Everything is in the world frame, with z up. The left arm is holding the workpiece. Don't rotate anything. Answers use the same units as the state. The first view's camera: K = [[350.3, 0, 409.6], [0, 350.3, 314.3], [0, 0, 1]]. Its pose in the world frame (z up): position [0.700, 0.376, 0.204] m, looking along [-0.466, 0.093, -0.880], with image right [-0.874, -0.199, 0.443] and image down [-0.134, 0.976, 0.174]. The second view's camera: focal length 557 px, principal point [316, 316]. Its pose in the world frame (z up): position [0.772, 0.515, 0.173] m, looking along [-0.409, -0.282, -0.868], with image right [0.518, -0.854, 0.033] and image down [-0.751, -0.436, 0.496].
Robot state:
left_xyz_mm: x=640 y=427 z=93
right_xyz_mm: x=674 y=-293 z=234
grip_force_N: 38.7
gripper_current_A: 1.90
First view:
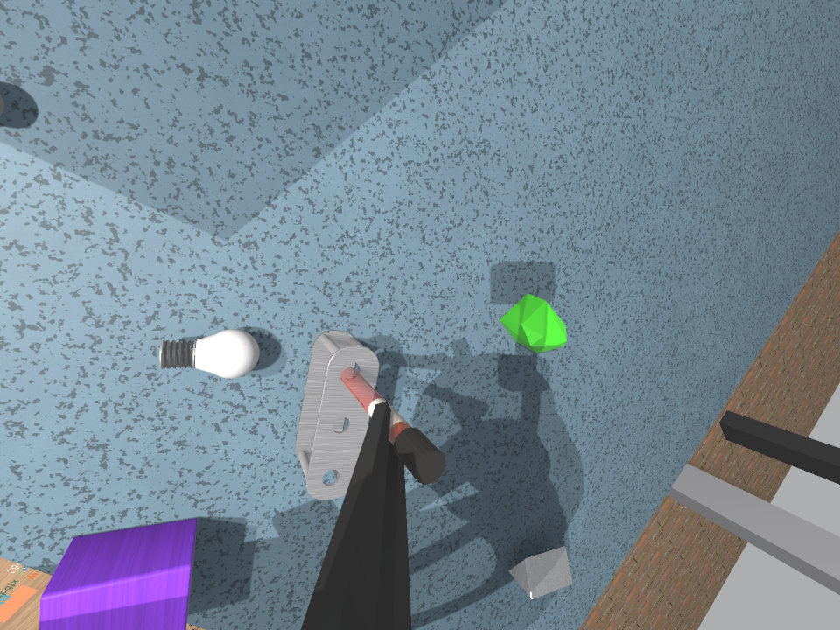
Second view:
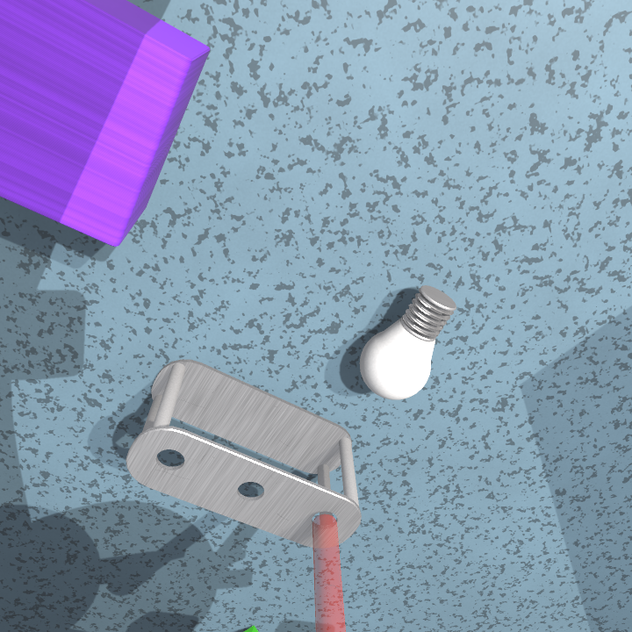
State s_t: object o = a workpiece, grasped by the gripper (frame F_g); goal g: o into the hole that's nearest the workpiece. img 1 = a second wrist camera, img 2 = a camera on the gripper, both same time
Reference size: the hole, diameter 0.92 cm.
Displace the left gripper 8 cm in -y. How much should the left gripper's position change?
x=0 y=-80 z=0
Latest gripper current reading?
1.90 A
